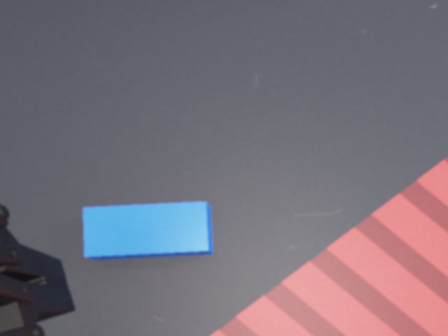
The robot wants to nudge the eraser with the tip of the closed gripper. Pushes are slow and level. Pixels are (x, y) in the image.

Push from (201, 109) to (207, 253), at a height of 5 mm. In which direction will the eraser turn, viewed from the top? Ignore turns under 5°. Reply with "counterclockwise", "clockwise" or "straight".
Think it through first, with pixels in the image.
In the image, it goes mostly down.
The center of mass is at (149, 231).
The push's line passes right of the center of mass.
Pushing down, right of the center of mass, turns it clockwise.
Answer: clockwise
